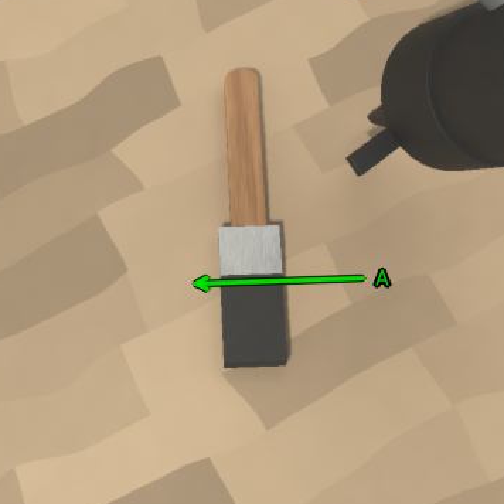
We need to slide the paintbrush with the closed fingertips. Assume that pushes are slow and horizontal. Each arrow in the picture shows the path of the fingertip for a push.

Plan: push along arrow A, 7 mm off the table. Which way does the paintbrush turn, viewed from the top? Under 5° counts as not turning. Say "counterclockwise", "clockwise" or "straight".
clockwise
